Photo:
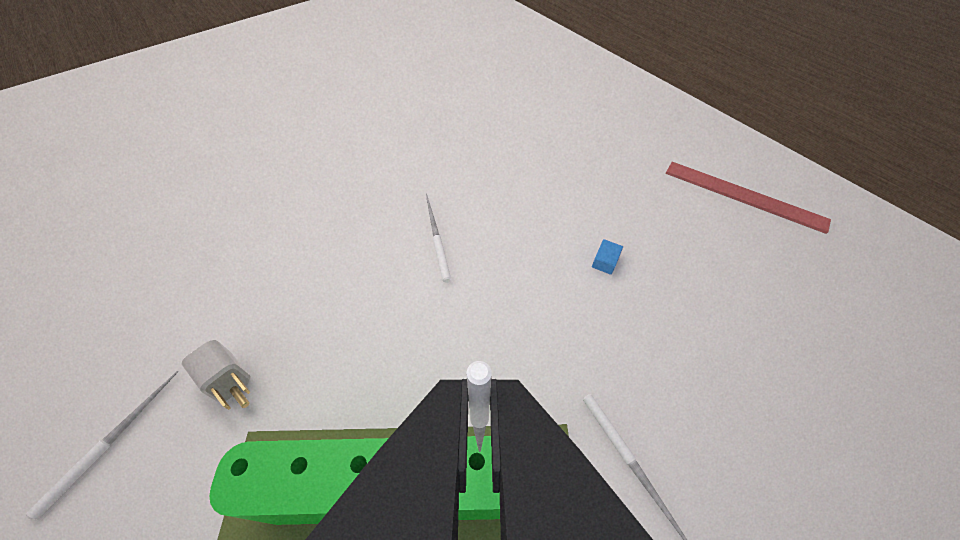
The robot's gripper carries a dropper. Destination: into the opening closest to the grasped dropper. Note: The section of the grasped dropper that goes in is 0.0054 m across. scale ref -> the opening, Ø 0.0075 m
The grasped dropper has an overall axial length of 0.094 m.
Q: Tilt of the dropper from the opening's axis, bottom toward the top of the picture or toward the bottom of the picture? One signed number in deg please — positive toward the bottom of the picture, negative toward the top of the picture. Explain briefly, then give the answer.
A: Bottom at [479, 450]
50 mm back along its center line: [479, 418]
If it were straight, that would be at [479, 418]
The difference has a component of 0.2 px toward the bottom of the picture
At about 2.97 px/mm, that's 0.2 / 2.97 = 0.1 mm
Its top leans asin(0.1 / 50) = 0° that way
Answer: 0
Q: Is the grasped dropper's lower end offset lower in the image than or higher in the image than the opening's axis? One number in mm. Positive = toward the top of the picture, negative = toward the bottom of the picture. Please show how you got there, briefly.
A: Bottom at [479, 450], opening at [476, 461]
Gap along the axis ≈ 10.1 mm
Pushed straight in, it lands at [479, 455]
Its miss has a component of 5.9 px toward the top of the picture
Scale that way ≈ 2.33 px/mm
Offset = 5.9 / 2.33 = 2.5 mm
Answer: 2.5
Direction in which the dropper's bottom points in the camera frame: [0.00, 0.57, 0.82]
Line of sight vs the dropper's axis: 12°
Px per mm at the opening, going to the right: 2.2
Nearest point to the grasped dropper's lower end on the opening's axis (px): [476, 456]
